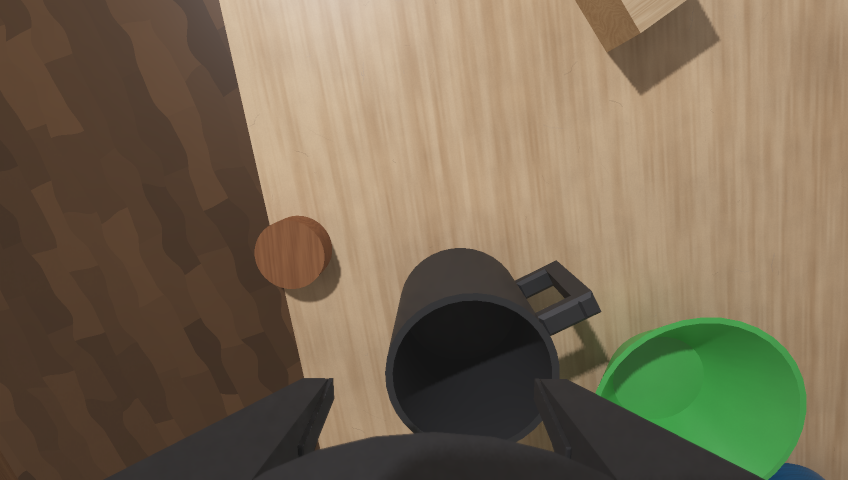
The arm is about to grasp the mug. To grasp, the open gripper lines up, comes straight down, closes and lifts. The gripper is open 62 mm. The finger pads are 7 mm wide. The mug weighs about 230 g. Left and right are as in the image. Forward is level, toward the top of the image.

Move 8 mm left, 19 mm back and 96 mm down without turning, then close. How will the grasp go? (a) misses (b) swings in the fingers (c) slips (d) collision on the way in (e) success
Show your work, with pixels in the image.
Open fingertips: (360, 325) and (476, 325)
Their height above the table: 61 mm
Way in: clear.
The fingers overlap it by 34 mm from their tips.
Width at the pads: 8 mm
Once gripped, the pads press on it head-on.
Weight: about 230 g
Center of mass: (473, 325), 43 mm horizontally from the middle of where it's gripped
The pads can hold that.
Answer: e
